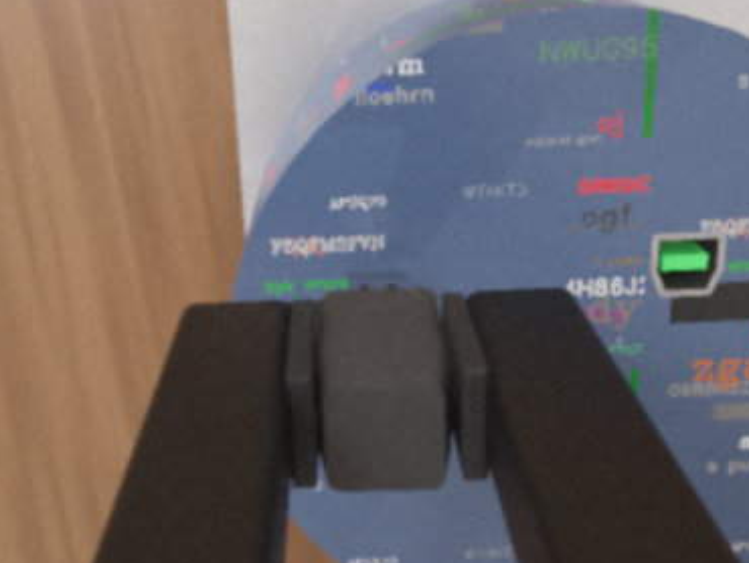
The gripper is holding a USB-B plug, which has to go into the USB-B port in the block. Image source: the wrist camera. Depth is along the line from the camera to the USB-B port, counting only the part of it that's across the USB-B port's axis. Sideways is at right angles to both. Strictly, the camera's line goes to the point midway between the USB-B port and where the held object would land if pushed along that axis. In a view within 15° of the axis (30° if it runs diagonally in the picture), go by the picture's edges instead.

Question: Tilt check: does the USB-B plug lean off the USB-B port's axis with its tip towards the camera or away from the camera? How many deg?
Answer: Away, 5.1°
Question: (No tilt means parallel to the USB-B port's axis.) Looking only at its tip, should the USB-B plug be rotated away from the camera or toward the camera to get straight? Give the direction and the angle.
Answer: Toward the camera, 5.1°
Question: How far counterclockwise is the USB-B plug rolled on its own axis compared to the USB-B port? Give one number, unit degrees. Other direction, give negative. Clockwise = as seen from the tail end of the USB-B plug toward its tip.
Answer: 0.0
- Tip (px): (378, 295)
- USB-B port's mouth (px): (687, 264)
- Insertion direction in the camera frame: [-0.01, -0.24, 0.97]
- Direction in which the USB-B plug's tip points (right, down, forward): [0.03, -0.16, 0.99]
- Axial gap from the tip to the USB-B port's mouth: 5.8 mm
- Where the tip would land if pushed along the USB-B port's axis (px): (375, 276)
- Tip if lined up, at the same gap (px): (705, 283)
